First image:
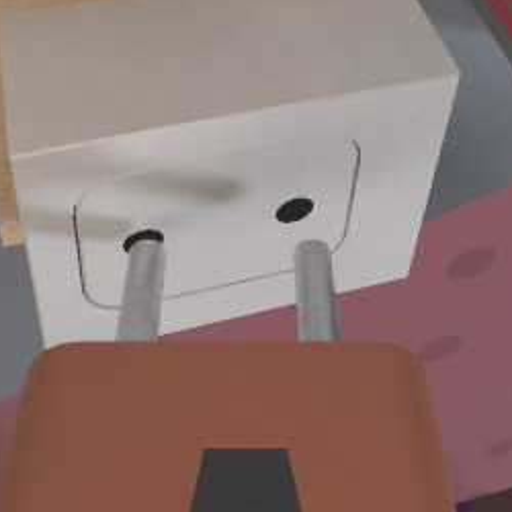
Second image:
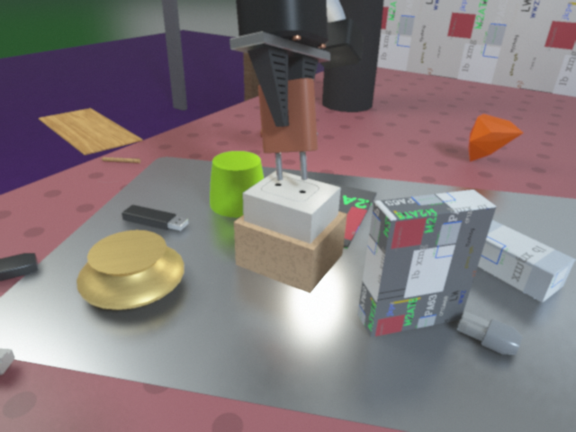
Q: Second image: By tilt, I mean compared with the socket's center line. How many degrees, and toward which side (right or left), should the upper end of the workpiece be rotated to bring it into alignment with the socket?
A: 6° to the right
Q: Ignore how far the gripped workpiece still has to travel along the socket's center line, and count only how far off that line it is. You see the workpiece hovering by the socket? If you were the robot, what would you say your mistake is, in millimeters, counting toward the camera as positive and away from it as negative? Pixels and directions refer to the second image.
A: -2.2 mm
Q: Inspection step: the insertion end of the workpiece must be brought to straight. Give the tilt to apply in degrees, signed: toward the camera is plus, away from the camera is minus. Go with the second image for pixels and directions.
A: -21°
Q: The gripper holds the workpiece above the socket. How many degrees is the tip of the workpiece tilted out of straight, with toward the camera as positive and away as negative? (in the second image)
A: +21°
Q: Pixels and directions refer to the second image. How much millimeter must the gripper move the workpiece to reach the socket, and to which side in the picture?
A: 1.0 mm to the left
